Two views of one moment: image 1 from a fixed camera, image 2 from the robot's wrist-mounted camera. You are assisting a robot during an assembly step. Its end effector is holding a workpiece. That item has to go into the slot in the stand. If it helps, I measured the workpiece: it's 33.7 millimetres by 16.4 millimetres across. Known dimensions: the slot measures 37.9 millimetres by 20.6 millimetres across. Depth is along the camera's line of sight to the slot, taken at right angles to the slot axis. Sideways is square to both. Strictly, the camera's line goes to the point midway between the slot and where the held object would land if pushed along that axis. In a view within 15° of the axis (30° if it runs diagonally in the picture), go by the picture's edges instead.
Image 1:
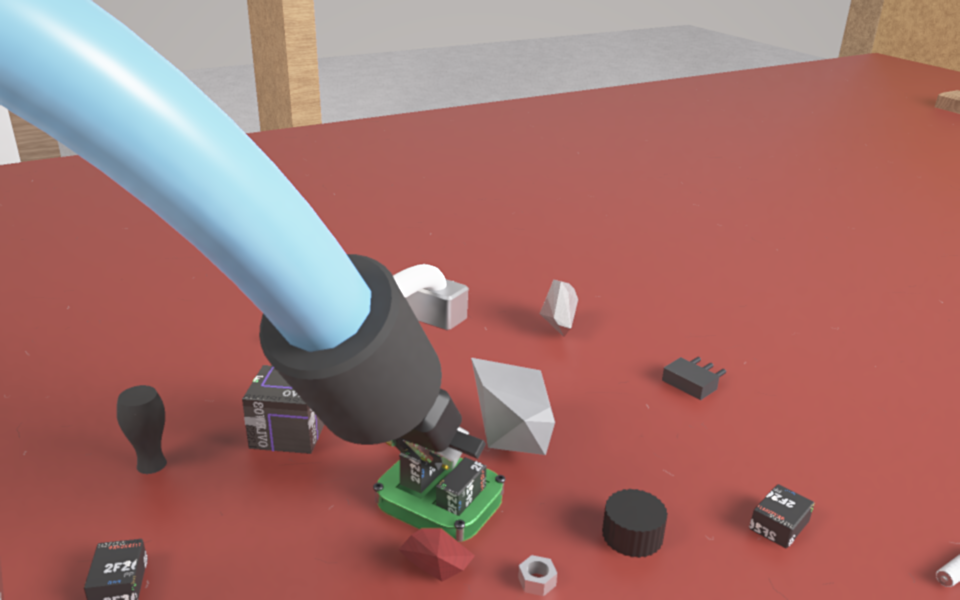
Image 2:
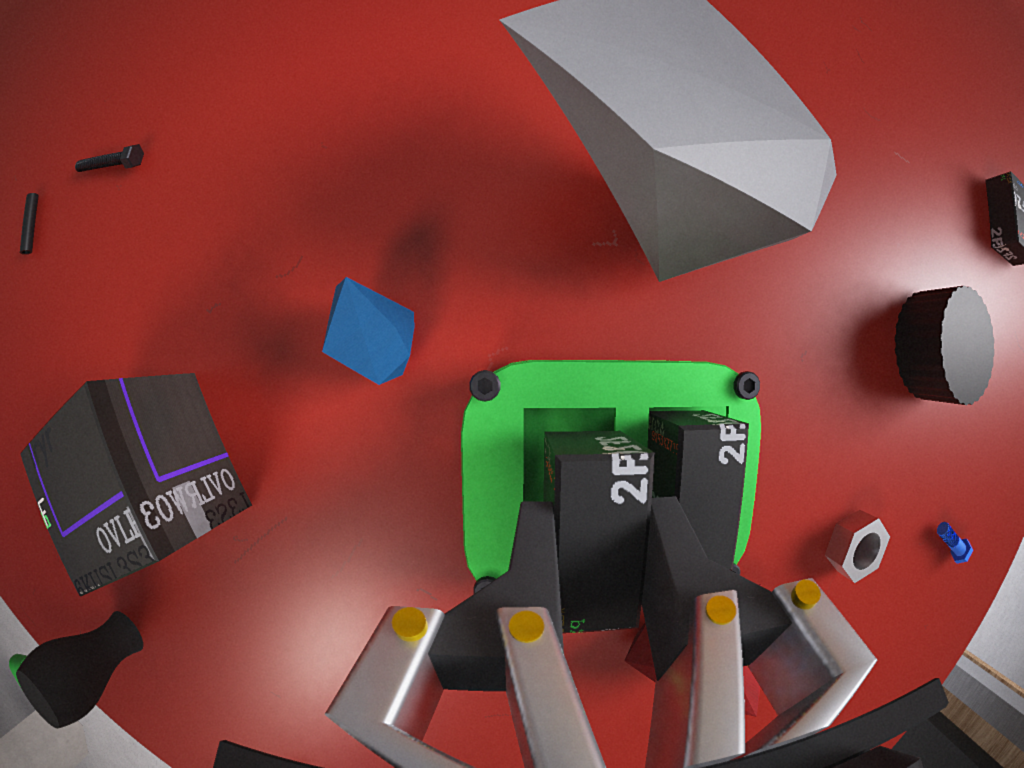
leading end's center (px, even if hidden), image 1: (425, 475)
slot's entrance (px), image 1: (424, 476)
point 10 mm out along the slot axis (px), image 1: (424, 464)
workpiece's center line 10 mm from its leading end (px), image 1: (425, 463)
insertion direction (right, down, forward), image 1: [-0.02, 0.88, 0.47]
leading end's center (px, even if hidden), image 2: (580, 505)
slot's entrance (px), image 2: (568, 490)
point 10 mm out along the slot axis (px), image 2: (574, 504)
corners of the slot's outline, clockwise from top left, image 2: (523, 408), (615, 407), (608, 563), (522, 566)
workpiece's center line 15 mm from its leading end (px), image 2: (591, 530)
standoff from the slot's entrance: 3.7 mm
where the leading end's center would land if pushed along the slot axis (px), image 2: (577, 500)
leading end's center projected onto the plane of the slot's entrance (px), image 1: (425, 479)
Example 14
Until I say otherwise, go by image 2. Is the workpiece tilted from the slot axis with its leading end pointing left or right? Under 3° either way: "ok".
ok
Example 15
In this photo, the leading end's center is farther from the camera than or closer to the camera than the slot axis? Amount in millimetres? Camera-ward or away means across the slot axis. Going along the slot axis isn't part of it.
3.1 mm farther
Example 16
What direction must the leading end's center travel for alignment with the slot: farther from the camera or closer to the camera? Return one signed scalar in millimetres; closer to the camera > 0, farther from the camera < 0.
3.1
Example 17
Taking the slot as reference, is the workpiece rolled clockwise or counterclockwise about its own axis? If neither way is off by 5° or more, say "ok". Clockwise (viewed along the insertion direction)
ok
